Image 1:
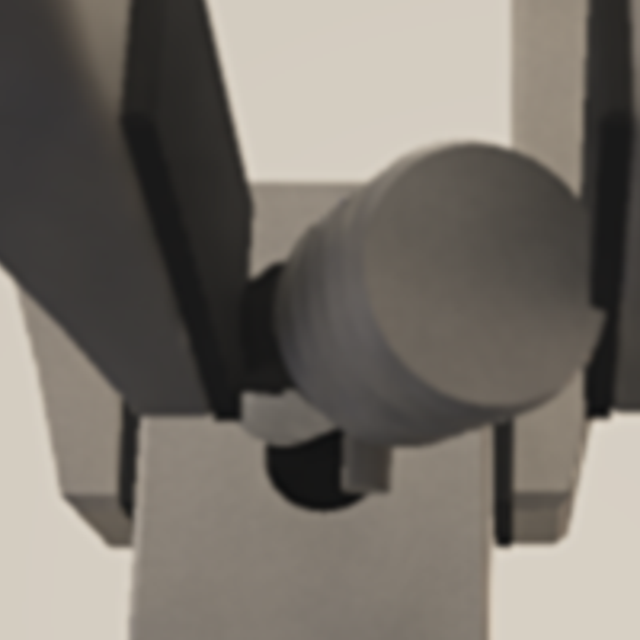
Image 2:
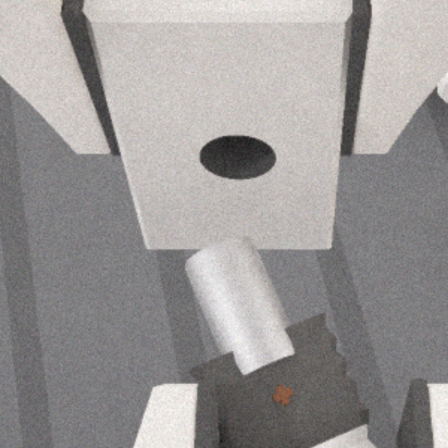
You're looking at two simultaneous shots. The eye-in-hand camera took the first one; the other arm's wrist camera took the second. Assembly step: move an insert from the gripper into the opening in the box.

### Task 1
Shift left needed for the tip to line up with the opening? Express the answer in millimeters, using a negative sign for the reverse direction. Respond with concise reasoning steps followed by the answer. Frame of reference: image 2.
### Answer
Tip at [217, 251], opening at [237, 158]
Gap along the axis ≈ 13.1 mm
Pushed straight in, it lands at [221, 159]
Its miss has a component of 16.2 px left
Scale that way ≈ 8.13 px/mm
Offset = 16.2 / 8.13 = 2.0 mm
=> -2.0
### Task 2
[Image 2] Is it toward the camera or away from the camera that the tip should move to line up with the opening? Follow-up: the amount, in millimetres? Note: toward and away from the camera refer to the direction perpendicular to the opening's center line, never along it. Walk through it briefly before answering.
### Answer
Image 2: tip at [217, 251], opening at [237, 158]
Image 1: tip at [278, 385], opening at [325, 454]
Let g be the gap along the axis, d the offset away from image 2's camera, and s the offset to the right in image 2
s ≈ -2.0 mm
In image 2 it looks 10.9 mm out along the axis: 0.82 g + 0.58 d + 0.01 s = 10.9
In image 1 it looks 5.5 mm out along the axis: 0.4 g - 0.87 d - 0.3 s = 5.5
Solving: g = 13.1 mm, d = 0.4 mm
=> Toward, 0.4 mm
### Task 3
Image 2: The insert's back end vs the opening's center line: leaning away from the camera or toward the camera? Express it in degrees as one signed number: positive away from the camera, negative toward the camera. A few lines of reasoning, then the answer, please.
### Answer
If it were straight, the insert would be seen about 61° from end-on
It's seen about 76° from end-on
Its back end leans 76 - 61 = 15° away from the camera, so its tip points toward the camera
=> 15
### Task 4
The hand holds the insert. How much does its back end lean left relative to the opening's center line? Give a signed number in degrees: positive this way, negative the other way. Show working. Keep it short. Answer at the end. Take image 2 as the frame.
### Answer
Tip at [217, 251]
20 mm back along its center line: [287, 411]
If it were straight, that would be at [211, 416]
The difference has a component of 77.1 px right
At about 9.19 px/mm, that's 77.1 / 9.19 = 8.4 mm
Its back end leans asin(8.4 / 20) = 25° that way, so its tip points left
=> -25
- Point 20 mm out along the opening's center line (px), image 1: [295, 338]
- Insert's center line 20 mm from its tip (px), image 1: [372, 335]
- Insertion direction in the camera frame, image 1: [-0.01, 0.31, 0.95]
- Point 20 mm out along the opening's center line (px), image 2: [233, 304]
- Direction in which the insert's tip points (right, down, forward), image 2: [-0.40, -0.89, 0.21]
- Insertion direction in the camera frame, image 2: [0.00, -0.87, 0.49]
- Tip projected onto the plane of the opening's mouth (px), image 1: [299, 457]
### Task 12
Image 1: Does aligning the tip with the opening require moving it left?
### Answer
No
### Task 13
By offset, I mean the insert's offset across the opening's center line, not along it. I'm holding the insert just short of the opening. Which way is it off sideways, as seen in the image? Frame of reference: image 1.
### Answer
Left.
